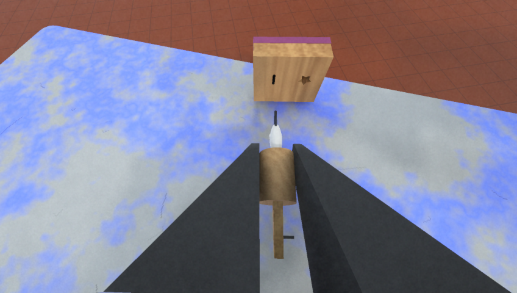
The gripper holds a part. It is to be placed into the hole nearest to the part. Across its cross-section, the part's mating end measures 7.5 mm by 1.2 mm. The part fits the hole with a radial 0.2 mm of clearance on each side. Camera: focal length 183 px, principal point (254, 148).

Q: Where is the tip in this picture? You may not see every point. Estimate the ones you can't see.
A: (275, 114)
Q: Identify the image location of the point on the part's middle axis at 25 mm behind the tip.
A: (276, 155)
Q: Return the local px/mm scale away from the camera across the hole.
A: 1.2
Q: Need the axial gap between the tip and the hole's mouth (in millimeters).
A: 24.1 mm
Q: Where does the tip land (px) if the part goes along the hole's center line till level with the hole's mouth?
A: (274, 81)
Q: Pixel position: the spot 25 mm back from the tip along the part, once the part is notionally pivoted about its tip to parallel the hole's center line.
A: (276, 155)
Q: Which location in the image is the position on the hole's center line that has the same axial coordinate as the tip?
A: (274, 112)
